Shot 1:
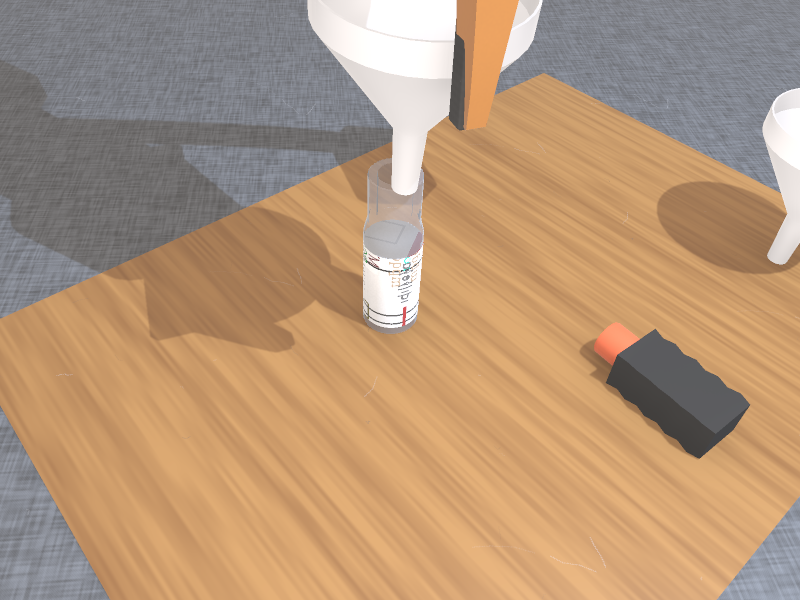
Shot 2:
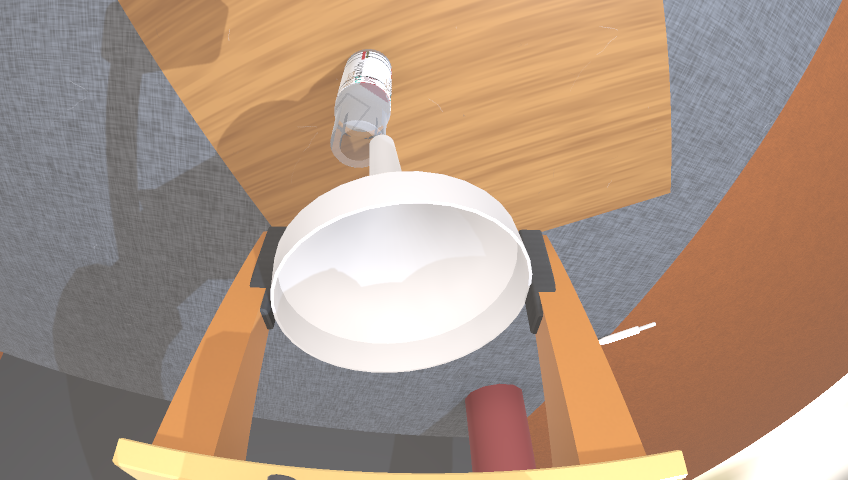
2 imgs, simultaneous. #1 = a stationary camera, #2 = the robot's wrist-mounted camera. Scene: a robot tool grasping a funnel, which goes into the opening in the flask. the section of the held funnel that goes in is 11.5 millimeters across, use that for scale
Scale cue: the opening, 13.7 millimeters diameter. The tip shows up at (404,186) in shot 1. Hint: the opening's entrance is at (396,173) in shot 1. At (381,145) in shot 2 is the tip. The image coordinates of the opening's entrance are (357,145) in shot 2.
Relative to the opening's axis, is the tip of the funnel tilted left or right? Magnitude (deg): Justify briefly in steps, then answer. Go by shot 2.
Tip at (381,145)
50 mm back along its center line: (394,237)
If it were straight, that would be at (378,238)
The difference has a component of 16.1 px right
At about 3.56 px/mm, that's 16.1 / 3.56 = 4.5 mm
Its rear end leans asin(4.5 / 50) = 5° that way, so its tip points left
So: left, 5°

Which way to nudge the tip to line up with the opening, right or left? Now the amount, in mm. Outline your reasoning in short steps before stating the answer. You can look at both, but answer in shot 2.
Tip at (381,145), opening at (357,145)
Gap along the axis ≈ 0.6 mm
Pushed straight in, it lands at (381,144)
Its miss has a component of 23.9 px right
Scale that way ≈ 2.71 px/mm
Offset = 23.9 / 2.71 = 8.8 mm
So: left, 8.8 mm

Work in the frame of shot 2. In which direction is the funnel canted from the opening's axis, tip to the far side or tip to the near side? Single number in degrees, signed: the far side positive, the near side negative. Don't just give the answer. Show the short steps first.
If it were straight, the funnel would be seen about 31° from end-on
It's seen about 31° from end-on
Its rear end leans 31 - 31 = 0°
So: 0
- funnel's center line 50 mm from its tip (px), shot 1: (417,59)
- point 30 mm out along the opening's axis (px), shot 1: (399,98)
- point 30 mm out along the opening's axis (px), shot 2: (351,194)
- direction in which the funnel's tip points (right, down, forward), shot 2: [-0.14, -0.68, 0.72]
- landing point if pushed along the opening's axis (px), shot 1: (404,187)

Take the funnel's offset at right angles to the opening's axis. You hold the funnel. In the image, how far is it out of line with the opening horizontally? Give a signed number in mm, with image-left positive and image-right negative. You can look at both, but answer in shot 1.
-3.2 mm

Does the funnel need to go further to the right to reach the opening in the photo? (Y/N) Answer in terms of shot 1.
N
